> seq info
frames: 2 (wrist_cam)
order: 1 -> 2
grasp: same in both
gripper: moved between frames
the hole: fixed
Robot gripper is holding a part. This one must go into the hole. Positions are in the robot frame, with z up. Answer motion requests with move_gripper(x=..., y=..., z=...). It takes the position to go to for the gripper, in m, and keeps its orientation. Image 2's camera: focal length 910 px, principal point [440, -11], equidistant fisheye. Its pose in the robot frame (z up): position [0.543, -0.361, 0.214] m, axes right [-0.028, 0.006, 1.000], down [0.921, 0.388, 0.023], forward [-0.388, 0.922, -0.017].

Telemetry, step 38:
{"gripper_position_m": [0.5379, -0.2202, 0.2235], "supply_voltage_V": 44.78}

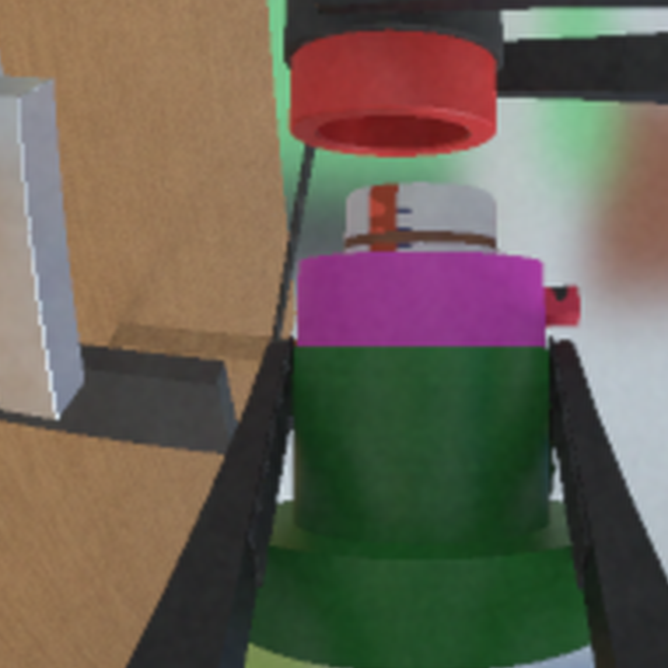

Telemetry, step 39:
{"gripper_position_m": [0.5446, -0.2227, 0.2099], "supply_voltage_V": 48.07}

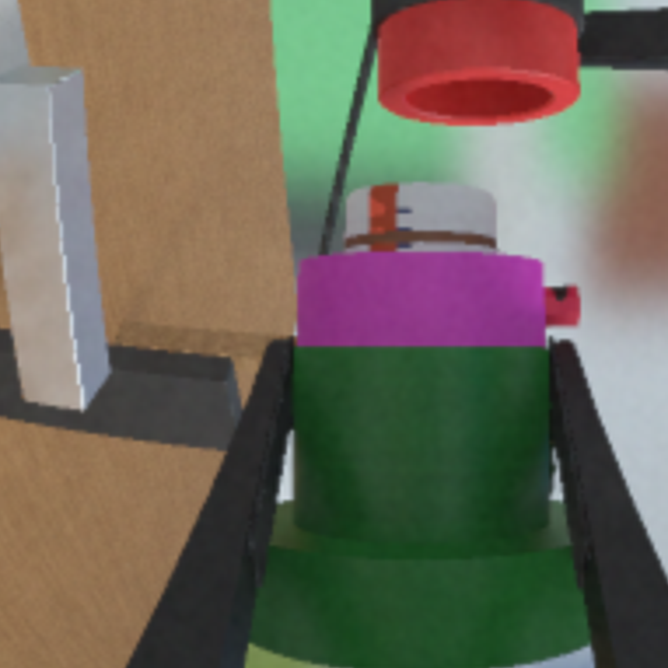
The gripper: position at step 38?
[0.5379, -0.2202, 0.2235]
